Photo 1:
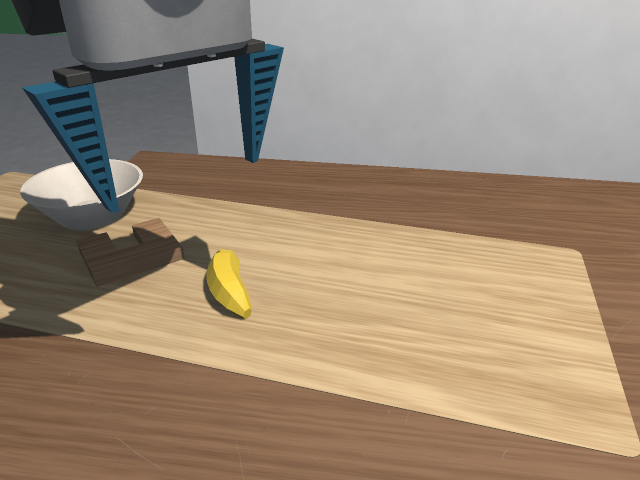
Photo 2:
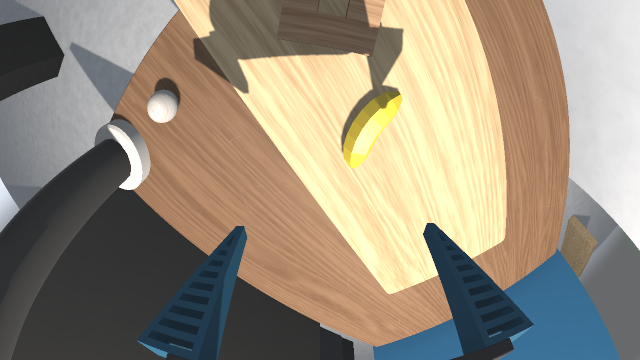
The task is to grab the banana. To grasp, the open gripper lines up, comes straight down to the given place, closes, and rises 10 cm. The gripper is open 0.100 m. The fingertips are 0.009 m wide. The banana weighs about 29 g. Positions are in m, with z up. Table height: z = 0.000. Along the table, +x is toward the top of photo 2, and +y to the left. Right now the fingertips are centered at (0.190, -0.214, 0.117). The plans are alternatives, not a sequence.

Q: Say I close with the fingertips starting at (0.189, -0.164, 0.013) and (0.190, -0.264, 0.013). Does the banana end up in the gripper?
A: No

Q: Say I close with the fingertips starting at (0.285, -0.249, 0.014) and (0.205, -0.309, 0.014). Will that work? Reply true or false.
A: false

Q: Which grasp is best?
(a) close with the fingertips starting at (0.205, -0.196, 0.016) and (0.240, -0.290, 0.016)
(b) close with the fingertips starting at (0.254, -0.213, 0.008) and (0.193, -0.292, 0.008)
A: (b)

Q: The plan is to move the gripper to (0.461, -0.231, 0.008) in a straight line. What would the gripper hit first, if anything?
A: The bowl

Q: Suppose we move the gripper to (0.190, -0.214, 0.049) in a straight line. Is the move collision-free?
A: Yes.

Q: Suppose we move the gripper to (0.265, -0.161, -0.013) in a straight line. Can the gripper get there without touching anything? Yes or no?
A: No
